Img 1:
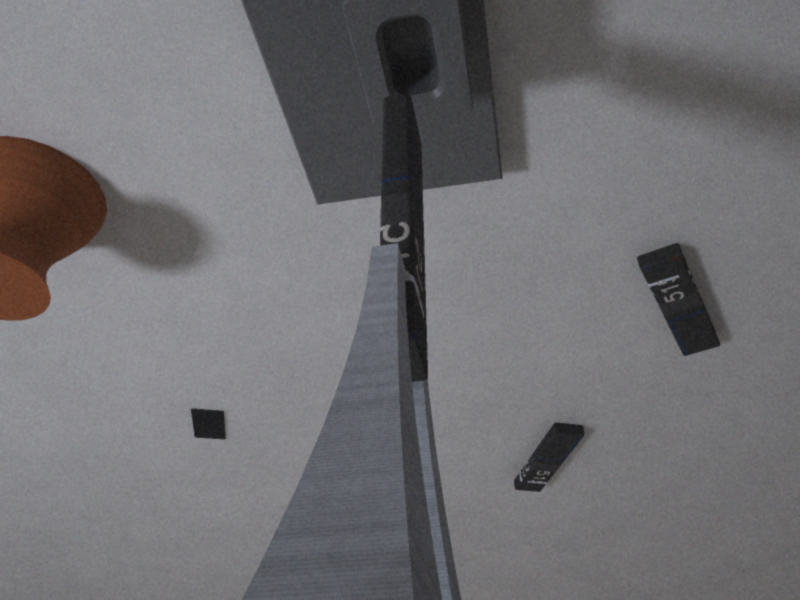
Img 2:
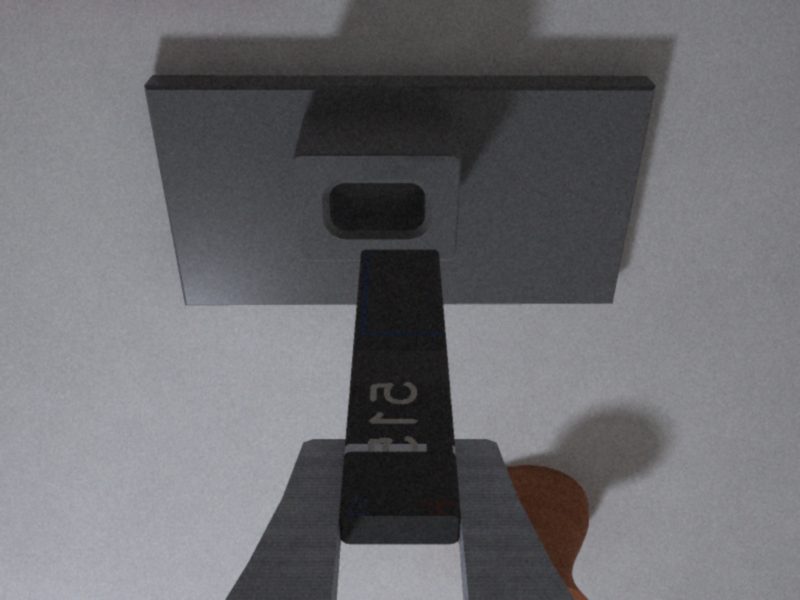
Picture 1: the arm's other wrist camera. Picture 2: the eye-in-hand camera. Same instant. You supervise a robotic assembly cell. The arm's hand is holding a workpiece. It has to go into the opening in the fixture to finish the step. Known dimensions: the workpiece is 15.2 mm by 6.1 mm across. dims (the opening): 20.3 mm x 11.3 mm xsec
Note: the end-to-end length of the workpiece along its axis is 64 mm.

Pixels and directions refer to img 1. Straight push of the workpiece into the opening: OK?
No. Shift the workpiece 2.2 mm to the right and 4.9 mm toward the viewer. Then slide it straight in.
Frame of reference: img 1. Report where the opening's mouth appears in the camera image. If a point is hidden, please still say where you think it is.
(411, 61)
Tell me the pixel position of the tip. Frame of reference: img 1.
(402, 122)
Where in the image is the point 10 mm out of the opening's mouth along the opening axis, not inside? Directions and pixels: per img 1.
(412, 87)
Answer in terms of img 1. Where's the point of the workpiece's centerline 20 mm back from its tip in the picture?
(403, 182)
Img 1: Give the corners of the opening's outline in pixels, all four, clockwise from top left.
(378, 25), (429, 17), (442, 93), (395, 101)
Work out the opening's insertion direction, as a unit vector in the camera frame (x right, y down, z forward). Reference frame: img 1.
[0.00, -0.78, 0.63]
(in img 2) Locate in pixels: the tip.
(400, 262)
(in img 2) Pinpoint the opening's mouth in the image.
(377, 210)
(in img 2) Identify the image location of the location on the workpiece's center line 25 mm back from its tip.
(400, 340)
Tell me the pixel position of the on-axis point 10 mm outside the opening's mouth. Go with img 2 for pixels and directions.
(377, 233)
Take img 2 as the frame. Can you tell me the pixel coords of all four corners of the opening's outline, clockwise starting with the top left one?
(327, 185), (426, 185), (425, 233), (330, 233)
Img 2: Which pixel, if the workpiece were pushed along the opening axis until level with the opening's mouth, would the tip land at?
(398, 222)
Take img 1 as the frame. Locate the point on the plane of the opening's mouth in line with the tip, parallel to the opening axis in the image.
(402, 79)
